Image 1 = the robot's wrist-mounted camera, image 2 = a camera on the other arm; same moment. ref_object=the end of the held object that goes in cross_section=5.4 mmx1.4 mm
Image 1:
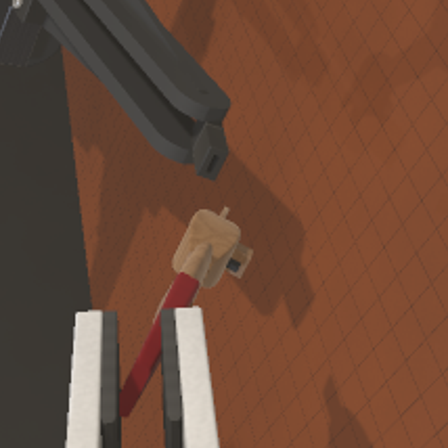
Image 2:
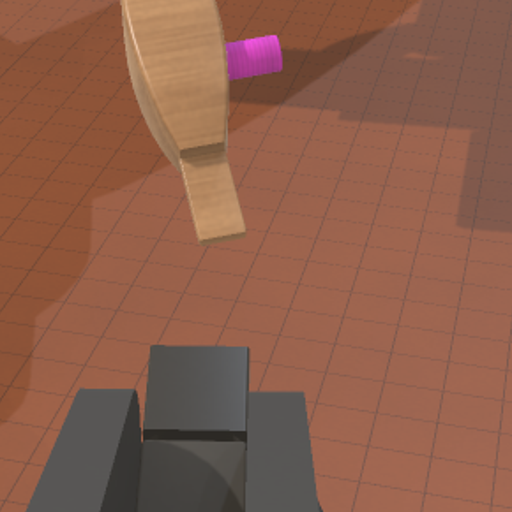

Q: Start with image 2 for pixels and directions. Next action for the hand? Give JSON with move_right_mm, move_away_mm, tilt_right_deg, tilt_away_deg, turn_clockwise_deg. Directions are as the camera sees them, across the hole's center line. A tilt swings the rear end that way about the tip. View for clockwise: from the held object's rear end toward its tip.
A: {"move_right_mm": -1.8, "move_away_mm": -1.1, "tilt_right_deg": 15, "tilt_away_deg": 20, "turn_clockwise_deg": -1}
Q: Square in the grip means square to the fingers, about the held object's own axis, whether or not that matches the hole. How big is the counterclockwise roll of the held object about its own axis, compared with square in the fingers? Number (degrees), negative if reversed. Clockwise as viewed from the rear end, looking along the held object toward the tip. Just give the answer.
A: -27.5
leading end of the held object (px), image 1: (222, 217)
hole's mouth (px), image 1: (212, 164)
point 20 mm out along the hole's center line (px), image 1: (220, 206)
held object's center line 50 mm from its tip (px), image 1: (190, 278)
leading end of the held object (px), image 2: (223, 239)
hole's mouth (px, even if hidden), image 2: (200, 364)
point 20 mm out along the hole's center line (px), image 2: (207, 239)
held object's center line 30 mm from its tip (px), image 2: (169, 28)
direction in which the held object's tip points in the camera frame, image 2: [0.20, 0.88, -0.44]
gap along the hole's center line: 22 mm
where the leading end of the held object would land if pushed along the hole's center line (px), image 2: (217, 373)
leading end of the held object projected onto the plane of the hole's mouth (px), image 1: (214, 170)
